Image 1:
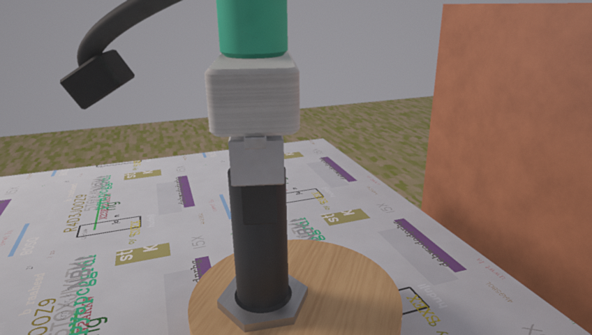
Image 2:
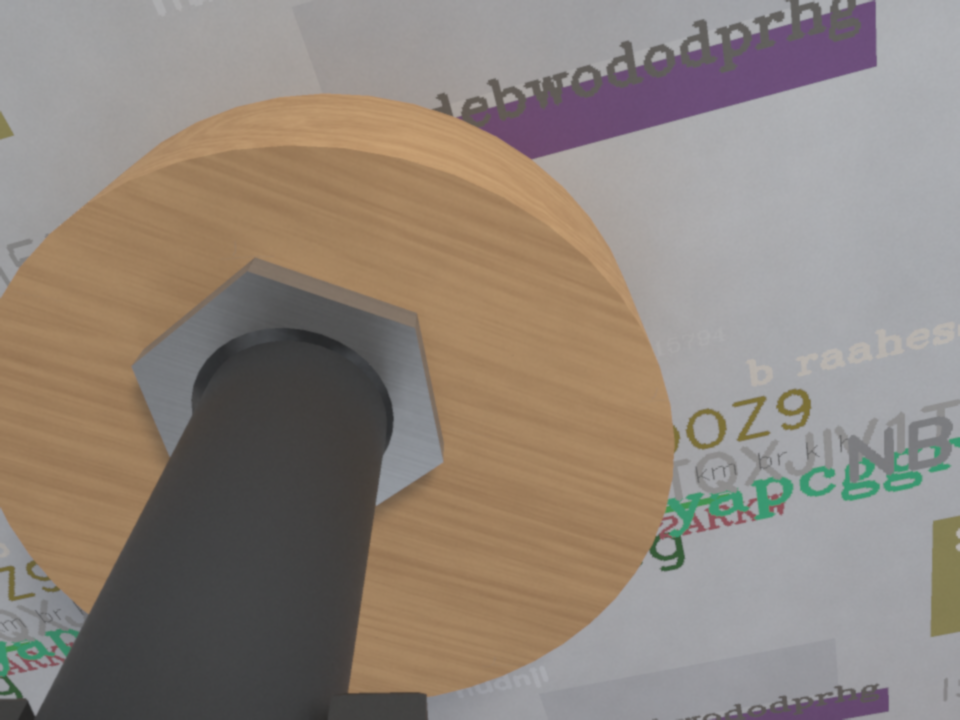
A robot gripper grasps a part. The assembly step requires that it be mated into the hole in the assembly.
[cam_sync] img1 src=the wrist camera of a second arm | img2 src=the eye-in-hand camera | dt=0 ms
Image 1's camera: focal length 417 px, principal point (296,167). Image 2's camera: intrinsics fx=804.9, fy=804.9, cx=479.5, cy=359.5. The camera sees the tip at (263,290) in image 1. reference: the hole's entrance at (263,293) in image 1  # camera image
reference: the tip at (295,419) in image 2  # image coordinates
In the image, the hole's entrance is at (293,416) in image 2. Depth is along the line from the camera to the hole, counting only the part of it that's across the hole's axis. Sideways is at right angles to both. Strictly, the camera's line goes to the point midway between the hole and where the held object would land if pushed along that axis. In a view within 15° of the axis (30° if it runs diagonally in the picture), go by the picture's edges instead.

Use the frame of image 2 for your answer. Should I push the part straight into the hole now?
Yes. It's lined up and straight, so slide it straight in.
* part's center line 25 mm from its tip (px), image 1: (261,262)
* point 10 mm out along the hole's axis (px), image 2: (284,444)
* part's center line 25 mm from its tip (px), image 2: (271,497)
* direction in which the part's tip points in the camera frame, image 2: [-0.01, -0.51, 0.86]
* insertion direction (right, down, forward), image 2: [-0.01, -0.51, 0.86]
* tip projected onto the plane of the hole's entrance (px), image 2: (297,415)
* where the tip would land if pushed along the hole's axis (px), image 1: (263,292)
